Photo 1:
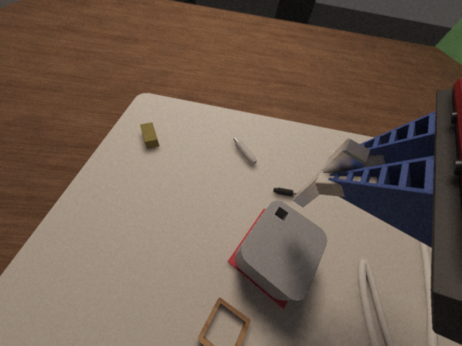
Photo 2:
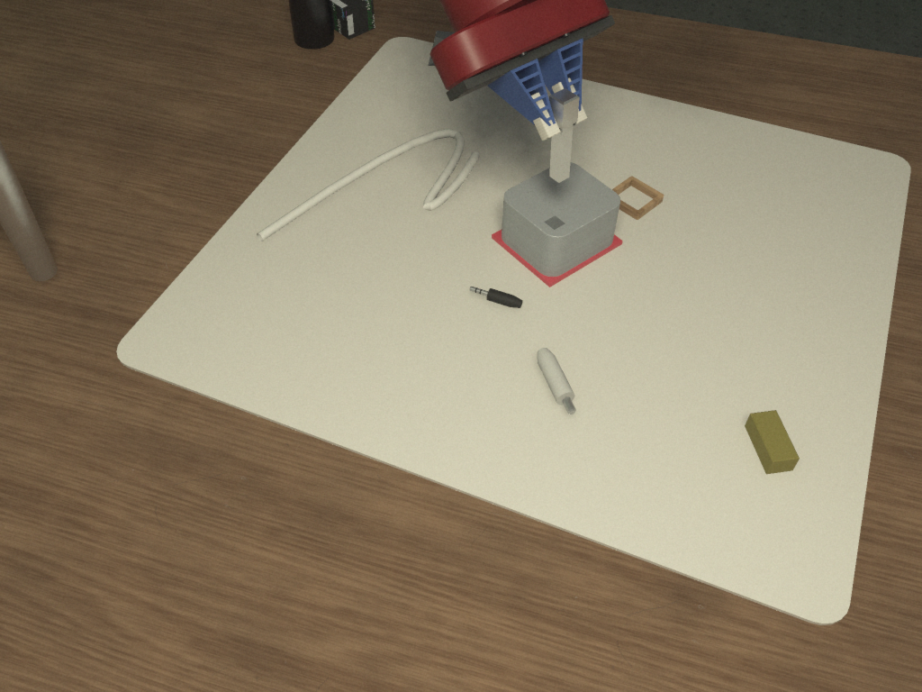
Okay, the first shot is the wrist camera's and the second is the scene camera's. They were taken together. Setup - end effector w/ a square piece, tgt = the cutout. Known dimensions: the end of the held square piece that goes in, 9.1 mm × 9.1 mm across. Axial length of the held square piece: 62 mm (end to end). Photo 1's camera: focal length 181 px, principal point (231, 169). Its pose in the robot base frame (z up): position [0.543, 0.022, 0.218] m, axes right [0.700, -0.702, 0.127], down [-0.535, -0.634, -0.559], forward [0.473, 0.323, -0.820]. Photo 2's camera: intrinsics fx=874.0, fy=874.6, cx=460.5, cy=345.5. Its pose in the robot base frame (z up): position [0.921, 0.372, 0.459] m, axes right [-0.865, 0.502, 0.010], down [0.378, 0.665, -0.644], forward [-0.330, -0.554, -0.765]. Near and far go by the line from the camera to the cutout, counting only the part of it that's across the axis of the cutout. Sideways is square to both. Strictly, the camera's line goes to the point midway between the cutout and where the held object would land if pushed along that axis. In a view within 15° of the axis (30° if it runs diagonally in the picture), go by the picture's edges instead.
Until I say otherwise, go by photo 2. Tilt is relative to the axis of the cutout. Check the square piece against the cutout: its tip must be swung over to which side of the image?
Left
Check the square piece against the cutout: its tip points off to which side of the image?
Right
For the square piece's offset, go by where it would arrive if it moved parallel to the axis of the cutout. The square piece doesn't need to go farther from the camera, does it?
No, it doesn't.
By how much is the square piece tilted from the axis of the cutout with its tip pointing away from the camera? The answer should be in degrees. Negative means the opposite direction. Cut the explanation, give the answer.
0
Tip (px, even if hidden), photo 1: (299, 200)
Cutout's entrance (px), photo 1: (281, 213)
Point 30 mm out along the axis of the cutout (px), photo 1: (294, 200)
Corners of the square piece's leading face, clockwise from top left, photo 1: (297, 193), (306, 199), (302, 207), (293, 200)
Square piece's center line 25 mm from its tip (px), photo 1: (317, 184)
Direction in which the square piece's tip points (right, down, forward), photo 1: [-0.17, 0.55, 0.81]
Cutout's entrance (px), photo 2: (554, 222)
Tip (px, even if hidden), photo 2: (559, 177)
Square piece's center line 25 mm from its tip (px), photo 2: (561, 145)
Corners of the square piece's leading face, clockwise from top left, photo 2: (550, 177), (559, 172), (568, 177), (559, 182)
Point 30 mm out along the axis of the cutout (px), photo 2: (558, 188)
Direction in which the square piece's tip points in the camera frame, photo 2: [0.04, 0.66, 0.75]
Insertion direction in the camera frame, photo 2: [-0.01, 0.64, 0.76]
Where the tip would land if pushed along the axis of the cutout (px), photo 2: (554, 219)
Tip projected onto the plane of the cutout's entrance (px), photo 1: (282, 216)
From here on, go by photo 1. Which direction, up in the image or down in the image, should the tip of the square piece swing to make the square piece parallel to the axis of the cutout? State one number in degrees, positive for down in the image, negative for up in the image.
2
